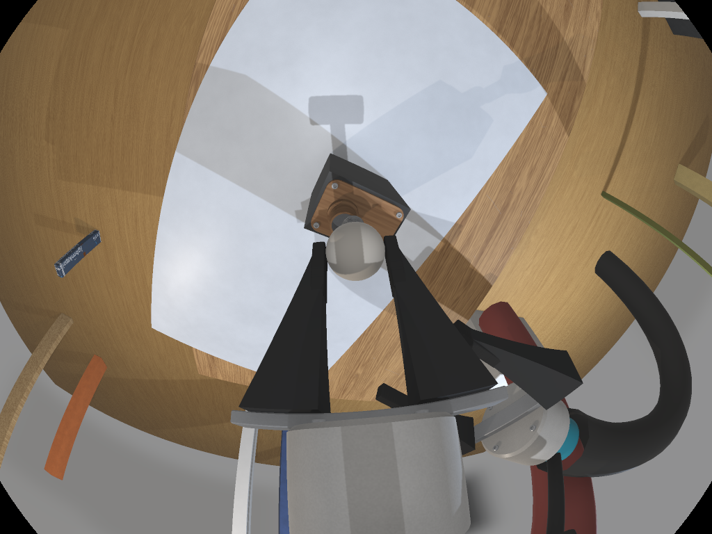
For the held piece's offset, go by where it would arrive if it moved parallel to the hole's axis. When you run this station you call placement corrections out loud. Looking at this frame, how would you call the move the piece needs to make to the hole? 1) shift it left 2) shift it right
1
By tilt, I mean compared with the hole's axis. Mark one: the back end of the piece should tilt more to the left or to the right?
right
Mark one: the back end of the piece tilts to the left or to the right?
left
